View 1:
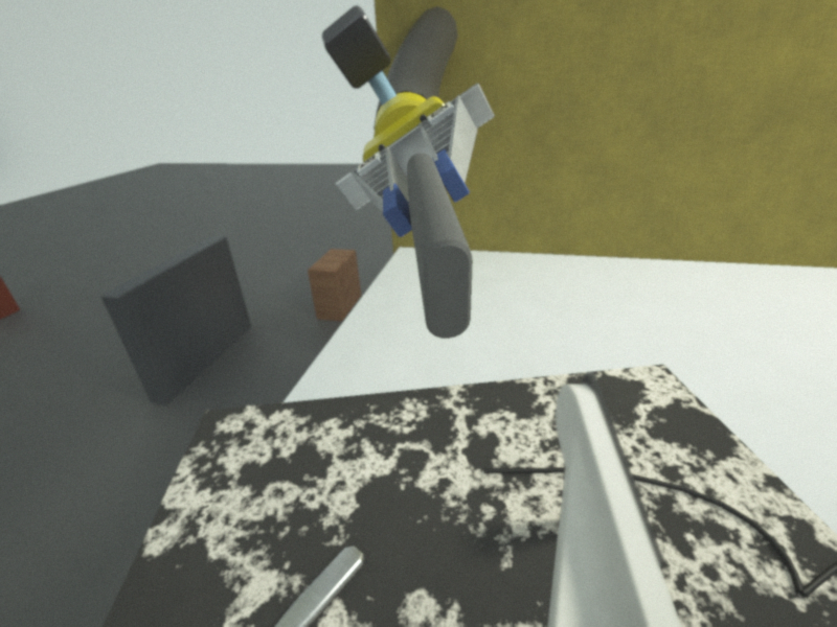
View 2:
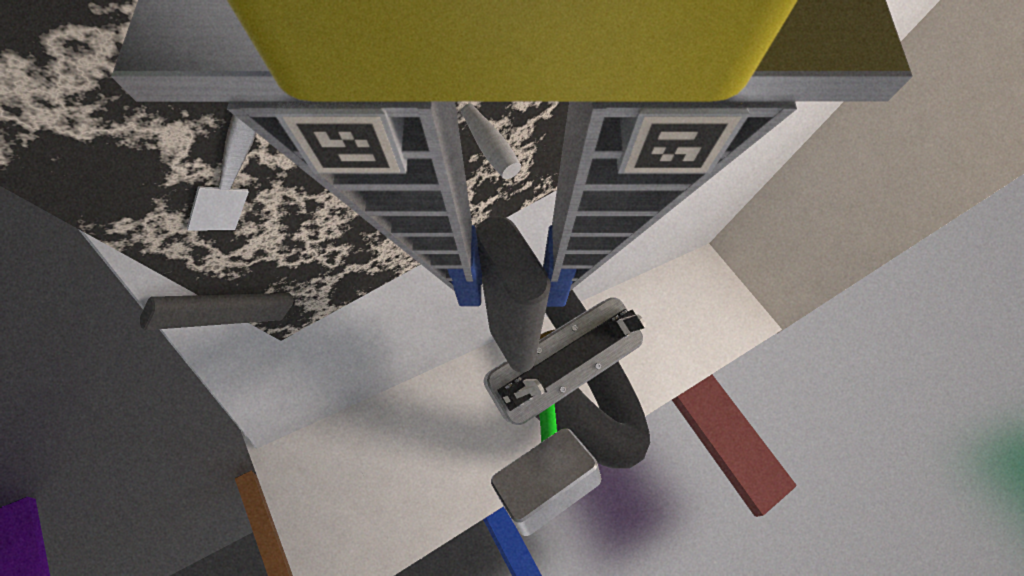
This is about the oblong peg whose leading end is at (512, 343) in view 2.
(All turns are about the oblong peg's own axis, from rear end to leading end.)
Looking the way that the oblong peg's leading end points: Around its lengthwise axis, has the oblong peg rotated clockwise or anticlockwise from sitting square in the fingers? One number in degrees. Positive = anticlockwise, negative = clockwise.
30

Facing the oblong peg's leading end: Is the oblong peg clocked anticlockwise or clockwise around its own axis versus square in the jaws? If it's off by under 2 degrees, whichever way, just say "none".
clockwise

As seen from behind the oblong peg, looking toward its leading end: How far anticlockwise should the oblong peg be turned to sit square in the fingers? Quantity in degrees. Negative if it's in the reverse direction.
-30
